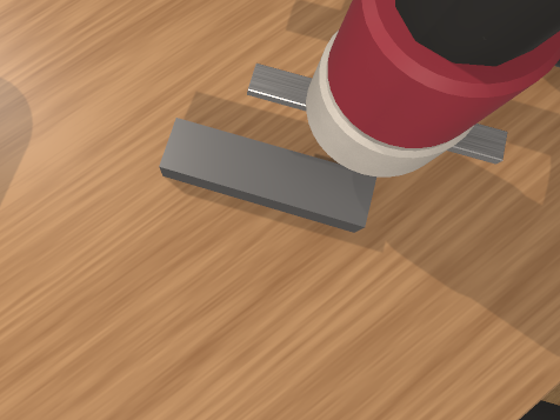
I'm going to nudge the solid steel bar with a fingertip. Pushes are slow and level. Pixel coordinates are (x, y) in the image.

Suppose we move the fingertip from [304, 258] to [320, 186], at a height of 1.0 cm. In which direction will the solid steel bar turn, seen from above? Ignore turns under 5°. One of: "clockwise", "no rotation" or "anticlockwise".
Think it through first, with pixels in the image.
In the image, it goes mostly up.
The center of mass is at [265, 175].
The push's line passes right of the center of mass.
Pushing up, right of the center of mass, turns it counterclockwise.
Answer: anticlockwise
